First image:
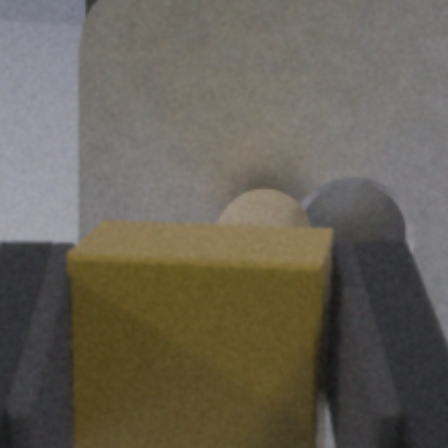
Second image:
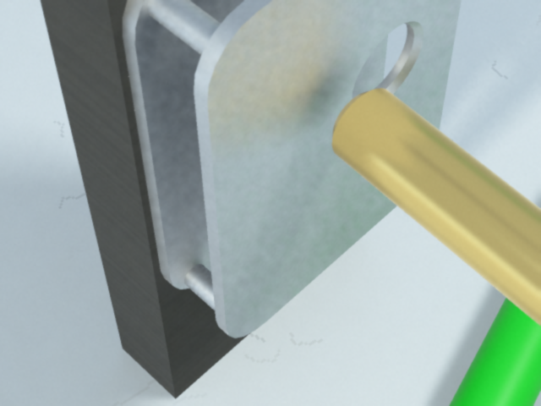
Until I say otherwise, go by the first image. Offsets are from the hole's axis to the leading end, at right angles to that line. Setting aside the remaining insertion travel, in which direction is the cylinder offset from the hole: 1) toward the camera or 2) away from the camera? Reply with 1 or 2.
1
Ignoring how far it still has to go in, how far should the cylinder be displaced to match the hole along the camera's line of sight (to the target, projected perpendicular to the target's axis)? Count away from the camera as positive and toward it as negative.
+2 mm
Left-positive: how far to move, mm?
-12 mm
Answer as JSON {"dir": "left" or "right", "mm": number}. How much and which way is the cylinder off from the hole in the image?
{"dir": "left", "mm": 12}
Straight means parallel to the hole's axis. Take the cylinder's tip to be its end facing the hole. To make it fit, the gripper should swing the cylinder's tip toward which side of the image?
Left
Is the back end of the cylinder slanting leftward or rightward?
It slants leftward.
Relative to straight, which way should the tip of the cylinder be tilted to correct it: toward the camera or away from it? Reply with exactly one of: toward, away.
toward
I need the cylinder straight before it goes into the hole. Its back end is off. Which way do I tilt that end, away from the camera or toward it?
Away from the camera.
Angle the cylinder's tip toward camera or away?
toward
